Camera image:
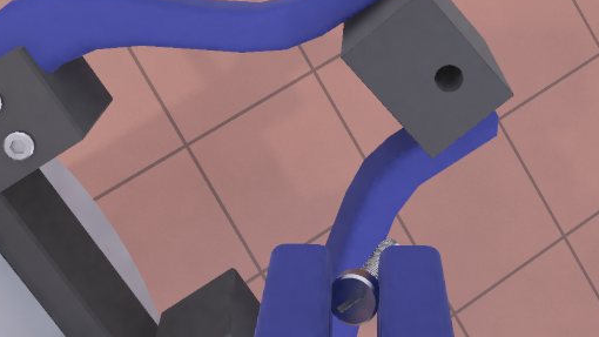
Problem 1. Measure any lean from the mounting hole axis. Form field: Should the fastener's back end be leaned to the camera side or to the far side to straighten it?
The back end should be leaned 14° to the far side.
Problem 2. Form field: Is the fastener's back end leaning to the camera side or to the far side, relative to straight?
The back end leans 14° to the camera side.
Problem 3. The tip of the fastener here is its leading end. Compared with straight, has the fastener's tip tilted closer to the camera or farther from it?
Farther from the camera.
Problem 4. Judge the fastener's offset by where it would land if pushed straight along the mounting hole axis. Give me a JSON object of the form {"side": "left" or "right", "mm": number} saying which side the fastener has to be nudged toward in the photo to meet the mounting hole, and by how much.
{"side": "right", "mm": 12.2}
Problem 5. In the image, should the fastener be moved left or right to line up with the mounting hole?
Right
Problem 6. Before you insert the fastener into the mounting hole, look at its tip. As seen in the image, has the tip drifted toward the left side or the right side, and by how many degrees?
The right side, 13 degrees
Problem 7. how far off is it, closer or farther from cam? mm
farther, 12.6 mm
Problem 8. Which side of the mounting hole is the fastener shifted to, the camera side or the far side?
The far side, 12.6 mm.
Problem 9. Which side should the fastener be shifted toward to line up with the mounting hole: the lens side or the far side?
the lens side
